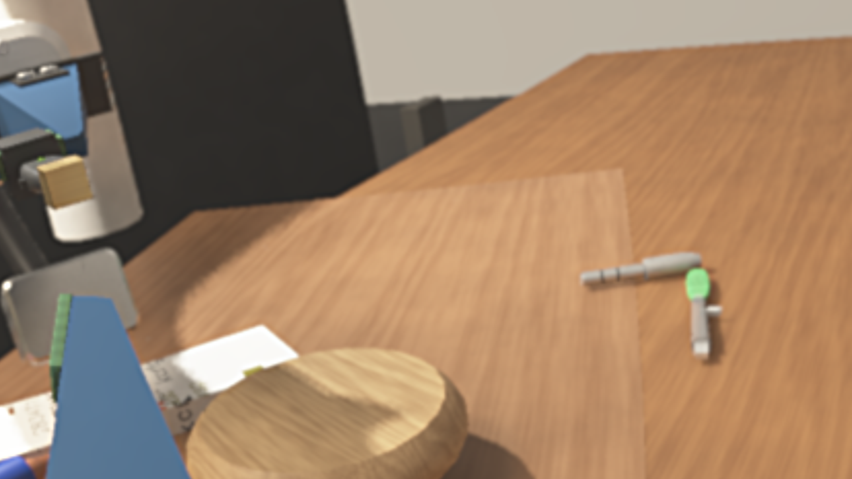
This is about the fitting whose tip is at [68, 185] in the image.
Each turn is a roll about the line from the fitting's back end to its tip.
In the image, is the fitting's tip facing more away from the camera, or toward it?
toward
